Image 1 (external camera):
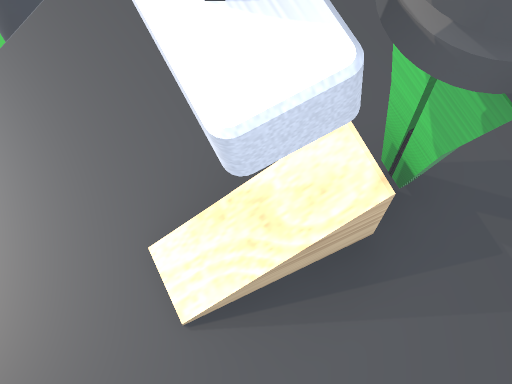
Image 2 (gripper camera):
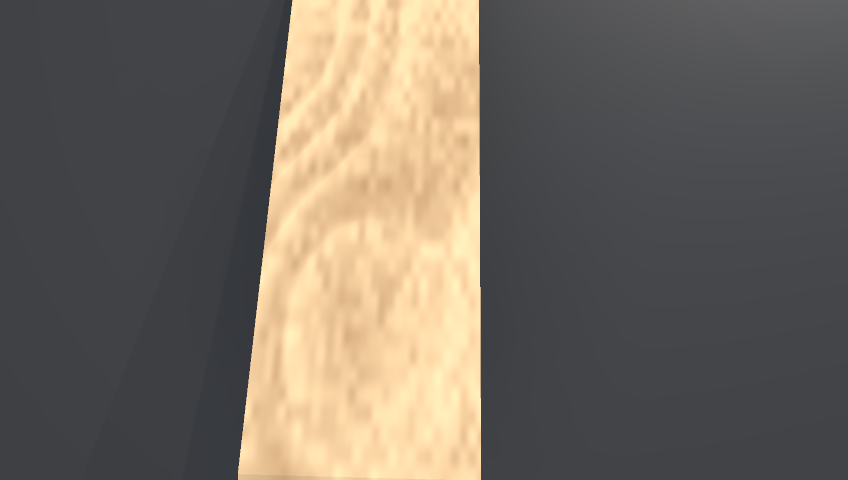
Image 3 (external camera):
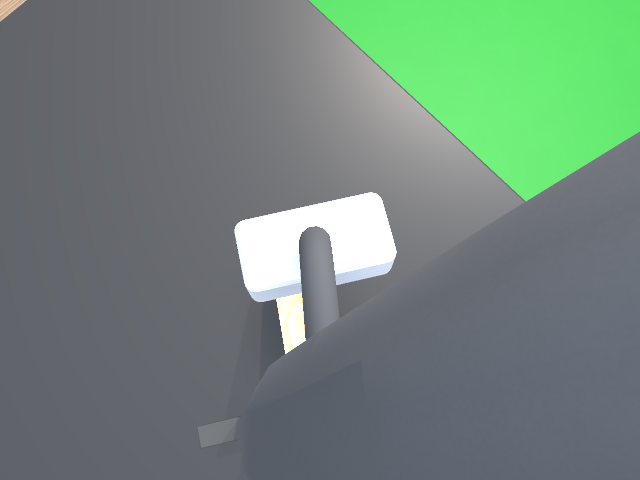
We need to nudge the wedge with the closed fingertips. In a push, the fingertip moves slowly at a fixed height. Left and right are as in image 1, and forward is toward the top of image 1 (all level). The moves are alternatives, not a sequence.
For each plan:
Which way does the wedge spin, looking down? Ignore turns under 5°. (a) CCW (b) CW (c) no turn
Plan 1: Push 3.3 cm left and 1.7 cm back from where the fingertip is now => c
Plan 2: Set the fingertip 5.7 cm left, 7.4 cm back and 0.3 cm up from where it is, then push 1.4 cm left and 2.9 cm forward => b
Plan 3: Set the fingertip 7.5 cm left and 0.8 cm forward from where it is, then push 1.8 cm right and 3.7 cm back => a
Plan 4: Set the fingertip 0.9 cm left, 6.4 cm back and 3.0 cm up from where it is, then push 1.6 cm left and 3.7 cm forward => a
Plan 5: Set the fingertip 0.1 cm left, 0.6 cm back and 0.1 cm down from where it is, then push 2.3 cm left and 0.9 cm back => c
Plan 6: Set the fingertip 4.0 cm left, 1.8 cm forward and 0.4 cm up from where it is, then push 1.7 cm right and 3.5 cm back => b
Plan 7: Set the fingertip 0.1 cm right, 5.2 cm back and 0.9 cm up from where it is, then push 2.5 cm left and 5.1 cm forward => a
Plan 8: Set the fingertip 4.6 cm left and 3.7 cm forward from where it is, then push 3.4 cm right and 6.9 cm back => b
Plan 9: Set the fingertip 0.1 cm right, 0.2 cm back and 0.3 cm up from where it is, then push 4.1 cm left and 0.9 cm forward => a
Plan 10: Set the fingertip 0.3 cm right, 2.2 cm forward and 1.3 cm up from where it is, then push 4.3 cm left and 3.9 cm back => c
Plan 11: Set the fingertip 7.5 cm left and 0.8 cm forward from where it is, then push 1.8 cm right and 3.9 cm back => a
